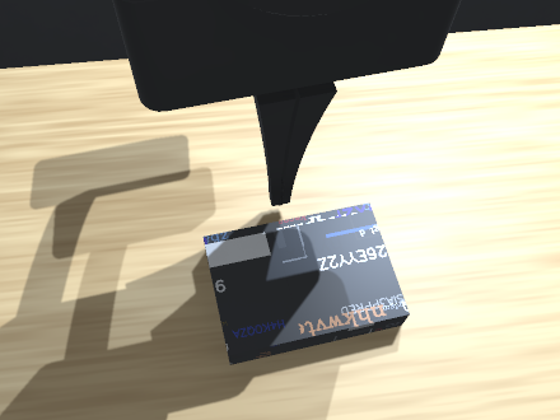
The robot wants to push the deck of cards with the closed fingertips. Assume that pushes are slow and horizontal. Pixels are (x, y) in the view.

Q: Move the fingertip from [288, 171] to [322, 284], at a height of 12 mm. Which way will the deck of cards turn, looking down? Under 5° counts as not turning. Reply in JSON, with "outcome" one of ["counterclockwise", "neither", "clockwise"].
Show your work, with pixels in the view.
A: In the view, it goes mostly down.
The center of mass is at [302, 281].
The push's line passes right of the center of mass.
Pushing down, right of the center of mass, turns it clockwise.
Answer: {"outcome": "clockwise"}
